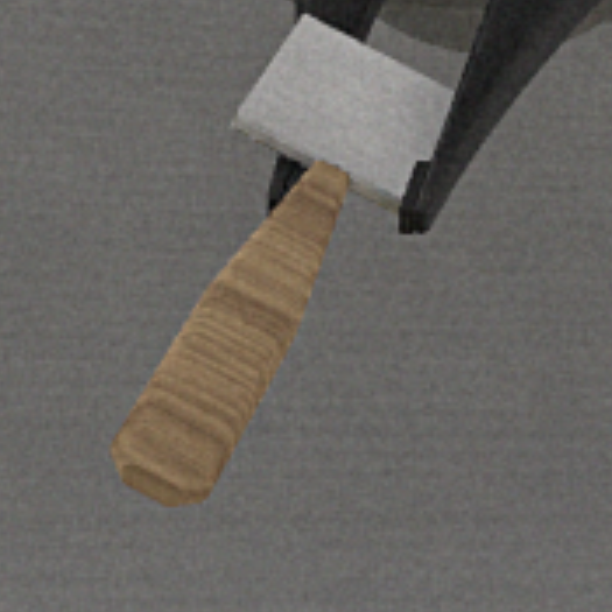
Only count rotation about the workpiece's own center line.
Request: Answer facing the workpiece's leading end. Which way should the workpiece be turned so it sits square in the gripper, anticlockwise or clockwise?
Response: anticlockwise
